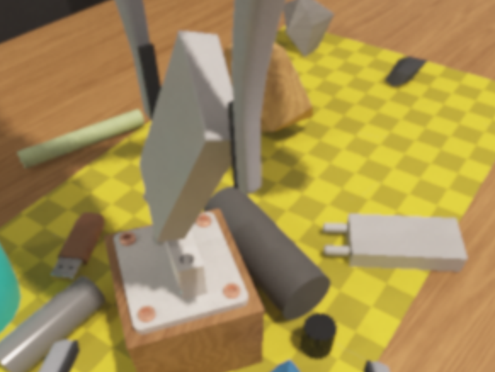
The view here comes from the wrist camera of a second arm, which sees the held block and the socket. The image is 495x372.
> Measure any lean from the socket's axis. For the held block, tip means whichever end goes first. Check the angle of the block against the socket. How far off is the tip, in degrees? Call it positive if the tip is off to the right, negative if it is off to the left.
-17°
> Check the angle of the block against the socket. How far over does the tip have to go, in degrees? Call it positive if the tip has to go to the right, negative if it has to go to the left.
+17°
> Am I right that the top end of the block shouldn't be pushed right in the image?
Yes
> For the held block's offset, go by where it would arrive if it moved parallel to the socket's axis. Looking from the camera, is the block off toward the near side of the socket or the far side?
Far side
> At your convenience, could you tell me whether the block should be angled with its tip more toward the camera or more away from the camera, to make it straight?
Toward
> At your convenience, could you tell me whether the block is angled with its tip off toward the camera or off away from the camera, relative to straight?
Away
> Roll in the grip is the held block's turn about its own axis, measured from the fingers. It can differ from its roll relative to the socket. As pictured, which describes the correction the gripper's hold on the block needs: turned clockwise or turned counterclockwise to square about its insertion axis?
It needs to be turned counterclockwise.
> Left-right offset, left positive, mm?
8 mm
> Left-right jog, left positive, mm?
-8 mm
